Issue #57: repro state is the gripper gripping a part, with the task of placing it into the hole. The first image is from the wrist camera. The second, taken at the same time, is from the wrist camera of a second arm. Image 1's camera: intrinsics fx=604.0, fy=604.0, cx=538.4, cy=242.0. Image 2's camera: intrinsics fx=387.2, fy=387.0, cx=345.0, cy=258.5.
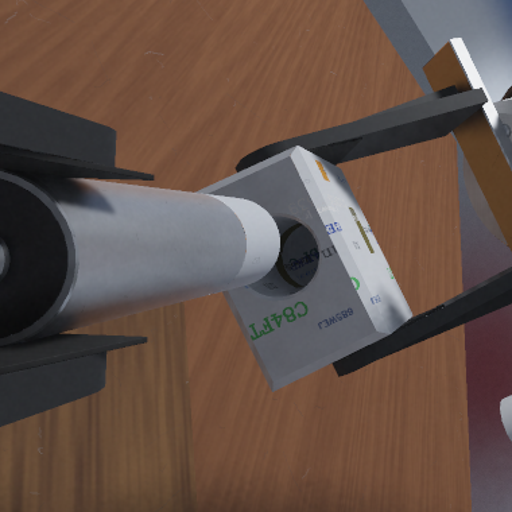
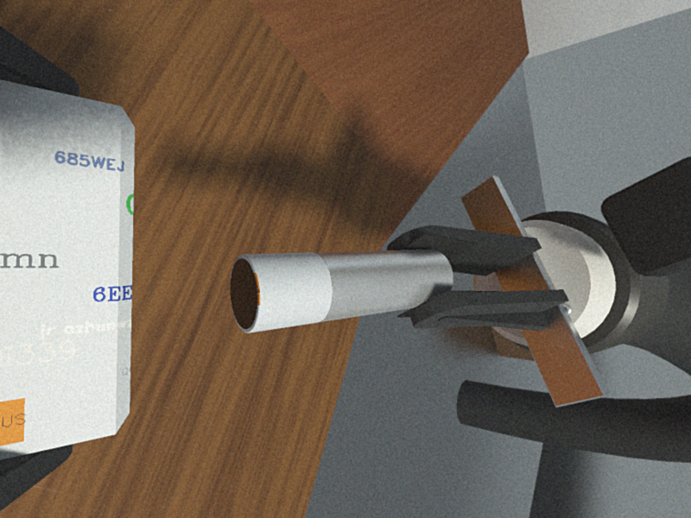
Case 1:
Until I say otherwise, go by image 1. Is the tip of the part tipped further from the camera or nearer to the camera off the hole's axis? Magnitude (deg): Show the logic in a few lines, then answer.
Tip at [234, 242]
50 mm back along its center line: [76, 252]
If it were straight, that would be at [62, 237]
The difference has a component of 13.9 px nearer to the camera
At about 8.56 px/mm, that's 13.9 / 8.56 = 1.6 mm
Its back end leans asin(1.6 / 50) = 2° that way, so its tip points further from the camera
Answer: Further, 2°
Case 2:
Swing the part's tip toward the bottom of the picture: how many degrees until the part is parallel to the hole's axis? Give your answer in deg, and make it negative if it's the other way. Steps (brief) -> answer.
Tip at [234, 242]
50 mm back along its center line: [76, 252]
If it were straight, that would be at [62, 237]
The difference has a component of 15.3 px toward the bottom of the picture
At about 8.1 px/mm, that's 15.3 / 8.1 = 1.9 mm
Its back end leans asin(1.9 / 50) = 2° that way, so its tip points toward the top of the picture
Answer: 2
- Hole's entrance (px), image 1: [276, 256]
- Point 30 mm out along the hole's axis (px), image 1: [222, 258]
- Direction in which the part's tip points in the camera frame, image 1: [-0.11, -0.02, 0.99]
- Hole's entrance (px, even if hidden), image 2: [120, 283]
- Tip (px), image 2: [242, 293]
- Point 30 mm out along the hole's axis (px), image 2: [261, 280]
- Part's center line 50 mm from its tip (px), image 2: [398, 279]
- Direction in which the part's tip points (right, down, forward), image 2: [-0.81, 0.03, -0.59]
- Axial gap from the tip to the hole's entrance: 24.5 mm
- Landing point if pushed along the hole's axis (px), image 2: [121, 298]
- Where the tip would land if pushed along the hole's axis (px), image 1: [277, 243]
